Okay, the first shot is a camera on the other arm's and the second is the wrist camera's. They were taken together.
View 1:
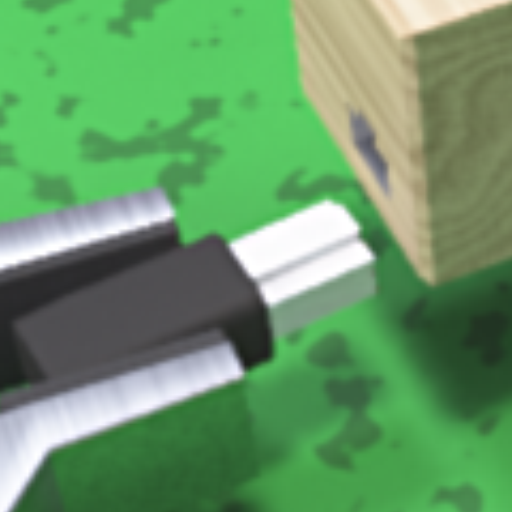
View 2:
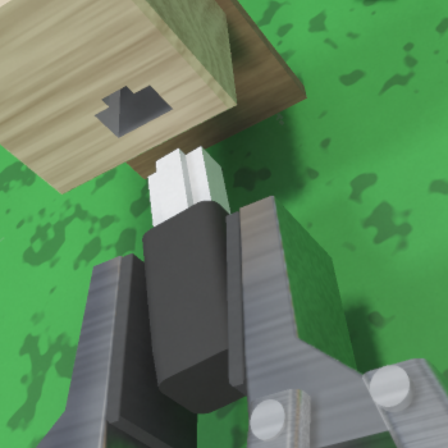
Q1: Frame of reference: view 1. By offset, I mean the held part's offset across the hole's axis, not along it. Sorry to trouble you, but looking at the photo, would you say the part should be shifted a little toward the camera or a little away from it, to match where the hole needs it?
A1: toward

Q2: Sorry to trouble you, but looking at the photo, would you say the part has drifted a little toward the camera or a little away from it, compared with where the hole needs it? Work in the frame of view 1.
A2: away

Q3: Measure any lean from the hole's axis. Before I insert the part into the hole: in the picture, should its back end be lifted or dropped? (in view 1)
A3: Lifted

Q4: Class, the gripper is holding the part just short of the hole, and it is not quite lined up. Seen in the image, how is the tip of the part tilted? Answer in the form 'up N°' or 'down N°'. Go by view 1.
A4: up 4°

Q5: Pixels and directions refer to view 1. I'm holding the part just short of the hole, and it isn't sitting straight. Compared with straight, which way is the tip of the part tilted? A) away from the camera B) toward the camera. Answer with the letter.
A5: A

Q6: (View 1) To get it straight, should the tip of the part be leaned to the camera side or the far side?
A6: Lean it 3° to the camera side.

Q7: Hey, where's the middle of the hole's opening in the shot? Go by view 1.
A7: (369, 152)

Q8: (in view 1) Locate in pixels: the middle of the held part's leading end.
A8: (354, 246)

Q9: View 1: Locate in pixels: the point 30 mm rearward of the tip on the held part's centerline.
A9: (136, 343)

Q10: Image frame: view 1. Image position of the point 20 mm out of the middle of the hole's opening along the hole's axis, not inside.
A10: (216, 206)

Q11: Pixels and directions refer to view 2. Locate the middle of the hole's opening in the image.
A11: (133, 112)

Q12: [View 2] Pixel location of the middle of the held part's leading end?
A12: (184, 170)

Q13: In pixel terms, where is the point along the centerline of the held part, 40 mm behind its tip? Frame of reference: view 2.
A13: (215, 366)

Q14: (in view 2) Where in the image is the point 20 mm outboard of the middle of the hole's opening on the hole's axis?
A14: (132, 199)

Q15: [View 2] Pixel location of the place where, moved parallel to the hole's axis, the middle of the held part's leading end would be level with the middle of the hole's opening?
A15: (183, 156)

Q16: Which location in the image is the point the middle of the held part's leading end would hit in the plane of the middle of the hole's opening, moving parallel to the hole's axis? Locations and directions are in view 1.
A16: (380, 237)
